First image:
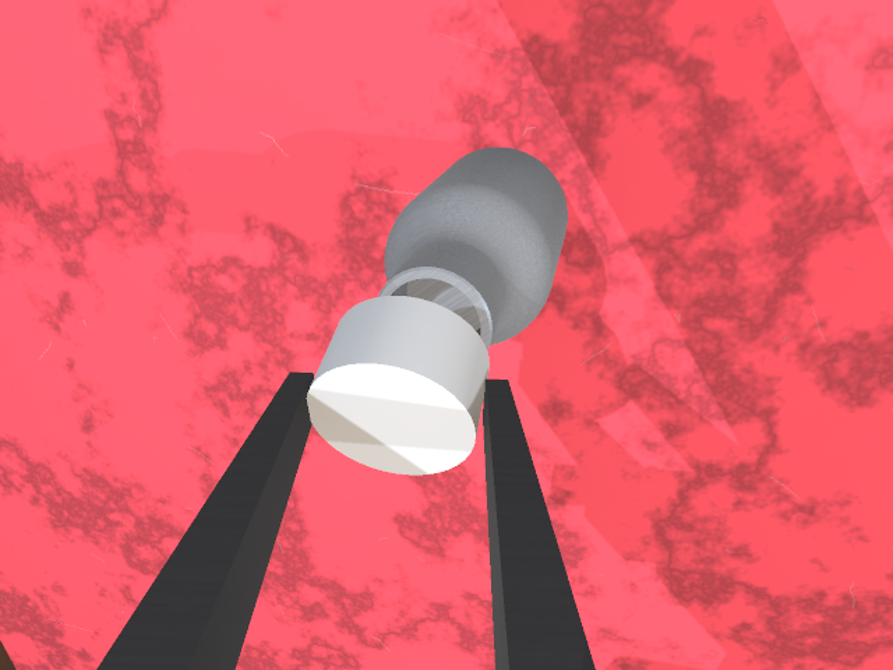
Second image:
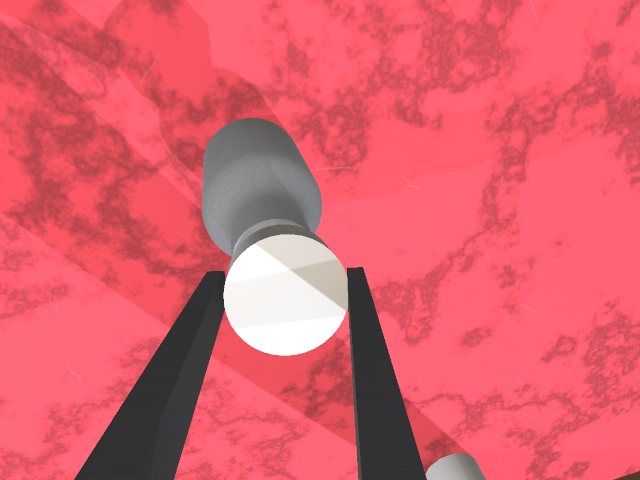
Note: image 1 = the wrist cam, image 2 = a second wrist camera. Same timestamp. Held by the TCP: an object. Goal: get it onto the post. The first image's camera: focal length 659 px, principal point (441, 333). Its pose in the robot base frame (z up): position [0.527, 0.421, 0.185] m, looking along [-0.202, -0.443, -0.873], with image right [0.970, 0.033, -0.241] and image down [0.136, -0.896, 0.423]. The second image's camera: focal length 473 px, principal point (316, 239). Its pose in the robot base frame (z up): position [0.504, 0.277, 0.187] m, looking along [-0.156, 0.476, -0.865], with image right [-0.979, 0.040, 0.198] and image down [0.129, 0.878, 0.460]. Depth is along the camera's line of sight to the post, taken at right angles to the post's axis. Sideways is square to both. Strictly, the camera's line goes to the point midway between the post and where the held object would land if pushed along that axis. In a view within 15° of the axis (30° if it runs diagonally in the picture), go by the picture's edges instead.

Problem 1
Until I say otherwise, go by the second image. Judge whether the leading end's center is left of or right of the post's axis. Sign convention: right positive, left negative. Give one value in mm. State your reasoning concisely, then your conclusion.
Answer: Leading end at (283, 278), post at (275, 258)
Gap along the axis ≈ 13.6 mm
Pushed straight on, it lands at (277, 256)
Its miss has a component of 2.3 px right
Scale that way ≈ 3.06 px/mm
Offset = 2.3 / 3.06 = 0.8 mm
Answer: +0.8
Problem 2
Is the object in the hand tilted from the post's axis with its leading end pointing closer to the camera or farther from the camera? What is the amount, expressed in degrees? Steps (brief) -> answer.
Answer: Leading end at (283, 278)
10 mm back along its center line: (285, 287)
If it were straight, that would be at (288, 297)
The difference has a component of 9.1 px closer to the camera
At about 2.9 px/mm, that's 9.1 / 2.9 = 3.1 mm
Its tail end leans asin(3.1 / 10) = 18° that way, so its leading end points farther from the camera
Answer: farther, 18°
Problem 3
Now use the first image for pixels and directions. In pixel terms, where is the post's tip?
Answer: (431, 325)
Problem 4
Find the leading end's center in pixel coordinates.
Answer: (411, 354)
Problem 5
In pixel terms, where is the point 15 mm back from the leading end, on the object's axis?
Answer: (394, 409)
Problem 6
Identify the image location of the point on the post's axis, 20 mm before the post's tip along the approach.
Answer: (406, 366)
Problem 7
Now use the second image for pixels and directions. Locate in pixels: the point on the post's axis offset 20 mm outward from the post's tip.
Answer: (284, 292)
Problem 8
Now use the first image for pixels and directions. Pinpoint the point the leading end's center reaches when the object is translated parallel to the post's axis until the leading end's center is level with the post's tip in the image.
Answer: (428, 328)
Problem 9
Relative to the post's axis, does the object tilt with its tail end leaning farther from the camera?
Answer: yes
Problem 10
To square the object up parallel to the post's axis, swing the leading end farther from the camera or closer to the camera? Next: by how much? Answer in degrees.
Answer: farther, 15°
